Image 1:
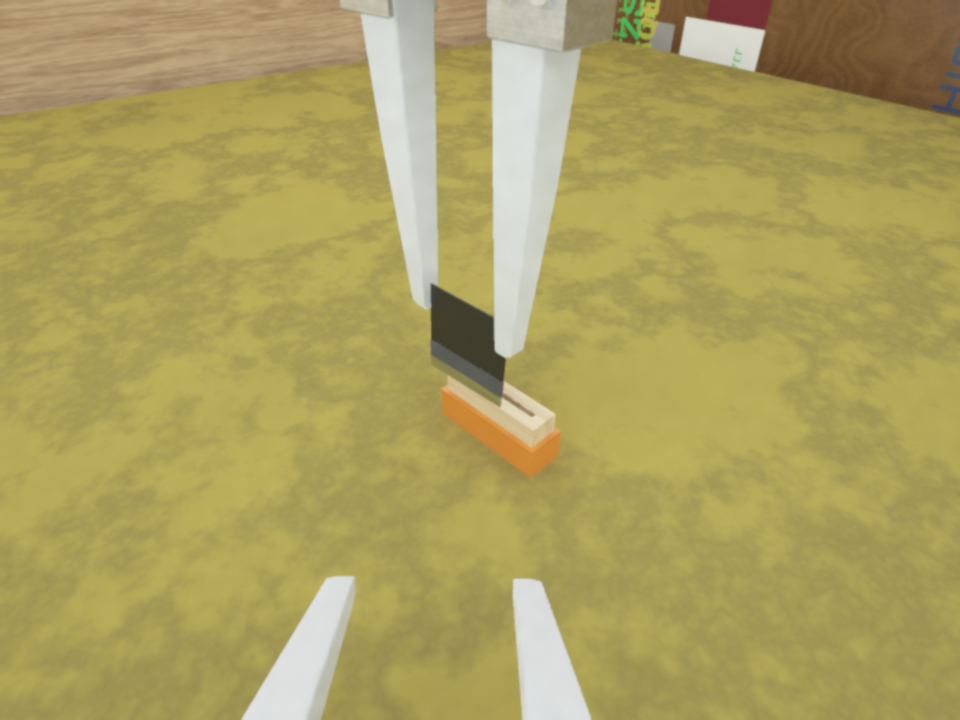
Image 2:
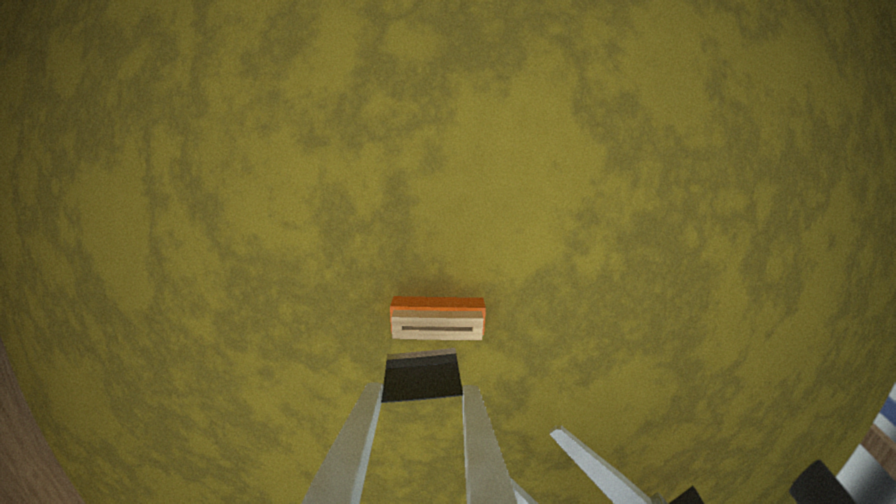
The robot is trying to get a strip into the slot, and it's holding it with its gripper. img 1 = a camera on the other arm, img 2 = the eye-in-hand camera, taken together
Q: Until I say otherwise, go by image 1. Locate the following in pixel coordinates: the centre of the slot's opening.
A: [499, 392]
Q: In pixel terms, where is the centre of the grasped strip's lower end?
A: [465, 384]
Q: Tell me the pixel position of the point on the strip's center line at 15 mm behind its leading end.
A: [466, 345]
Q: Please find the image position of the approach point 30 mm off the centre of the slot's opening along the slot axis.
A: [501, 309]
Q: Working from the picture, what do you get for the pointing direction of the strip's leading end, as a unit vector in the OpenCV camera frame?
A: [-0.04, 0.75, 0.66]
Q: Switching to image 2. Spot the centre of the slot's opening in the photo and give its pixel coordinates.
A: [437, 329]
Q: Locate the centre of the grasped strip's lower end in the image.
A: [421, 352]
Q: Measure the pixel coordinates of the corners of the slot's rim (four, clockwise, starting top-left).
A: [401, 326], [472, 327], [472, 331], [401, 330]
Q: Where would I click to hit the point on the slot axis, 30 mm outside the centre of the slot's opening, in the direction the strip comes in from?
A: [434, 372]
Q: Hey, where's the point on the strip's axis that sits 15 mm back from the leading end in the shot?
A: [421, 374]
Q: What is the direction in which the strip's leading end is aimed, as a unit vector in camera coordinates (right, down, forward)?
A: [-0.07, -0.29, 0.95]
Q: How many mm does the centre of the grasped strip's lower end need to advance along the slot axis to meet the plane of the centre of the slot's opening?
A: 4.4 mm
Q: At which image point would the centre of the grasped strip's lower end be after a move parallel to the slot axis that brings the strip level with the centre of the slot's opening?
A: [421, 346]
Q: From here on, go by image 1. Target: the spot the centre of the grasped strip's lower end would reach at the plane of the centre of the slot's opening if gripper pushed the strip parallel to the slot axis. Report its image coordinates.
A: [465, 395]
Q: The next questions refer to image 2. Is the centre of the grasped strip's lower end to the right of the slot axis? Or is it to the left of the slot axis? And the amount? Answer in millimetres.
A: Left, 5.4 mm
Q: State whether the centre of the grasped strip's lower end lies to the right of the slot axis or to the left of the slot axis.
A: Left
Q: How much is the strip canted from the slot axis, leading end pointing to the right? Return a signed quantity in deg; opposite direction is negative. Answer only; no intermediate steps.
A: -4
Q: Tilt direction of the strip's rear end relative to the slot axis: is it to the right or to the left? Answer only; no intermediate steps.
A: Right
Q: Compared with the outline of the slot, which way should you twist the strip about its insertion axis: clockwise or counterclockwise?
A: Twist it clockwise.
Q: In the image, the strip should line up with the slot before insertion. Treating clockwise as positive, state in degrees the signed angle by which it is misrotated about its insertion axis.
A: -6°
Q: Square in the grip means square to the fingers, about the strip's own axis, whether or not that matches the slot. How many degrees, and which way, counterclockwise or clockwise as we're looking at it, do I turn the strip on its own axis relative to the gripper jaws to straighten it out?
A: 6 degrees clockwise
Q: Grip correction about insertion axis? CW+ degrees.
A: +6°
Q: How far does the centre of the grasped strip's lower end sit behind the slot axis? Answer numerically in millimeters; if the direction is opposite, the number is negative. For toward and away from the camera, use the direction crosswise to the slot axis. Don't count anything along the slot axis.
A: 8.7
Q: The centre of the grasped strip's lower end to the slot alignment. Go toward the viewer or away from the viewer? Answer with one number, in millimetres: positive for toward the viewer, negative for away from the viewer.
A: 8.7
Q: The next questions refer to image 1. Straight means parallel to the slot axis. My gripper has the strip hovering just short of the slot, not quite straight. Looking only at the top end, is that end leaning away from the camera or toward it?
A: Toward the camera.
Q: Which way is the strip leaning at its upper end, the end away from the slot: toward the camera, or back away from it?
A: Toward the camera
